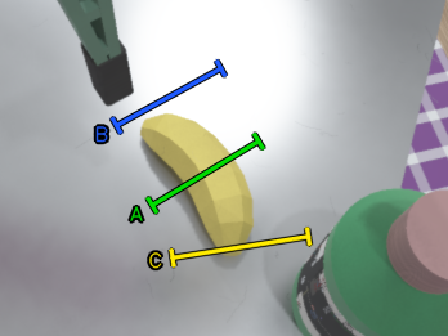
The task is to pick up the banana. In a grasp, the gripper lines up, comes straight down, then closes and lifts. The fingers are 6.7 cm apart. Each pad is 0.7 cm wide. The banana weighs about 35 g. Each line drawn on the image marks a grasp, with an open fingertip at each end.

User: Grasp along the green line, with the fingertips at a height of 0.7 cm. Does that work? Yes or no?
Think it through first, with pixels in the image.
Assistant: Open fingertips: (152, 205) and (258, 141)
Way in: clear.
The fingers overlap it by 1.8 cm from their tips.
Width at the pads: 2.9 cm
Once gripped, the pads press on it head-on.
Weight: about 35 g
Center of mass: (202, 171), 0.3 cm horizontally from the middle of where it's gripped
The pads can hold that.
Answer: Yes
